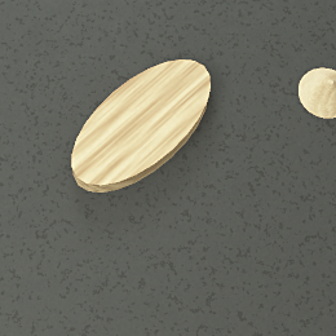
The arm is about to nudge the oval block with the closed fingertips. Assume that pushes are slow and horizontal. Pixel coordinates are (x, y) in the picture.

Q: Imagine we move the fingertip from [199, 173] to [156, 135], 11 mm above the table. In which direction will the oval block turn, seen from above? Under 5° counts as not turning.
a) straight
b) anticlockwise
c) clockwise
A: a
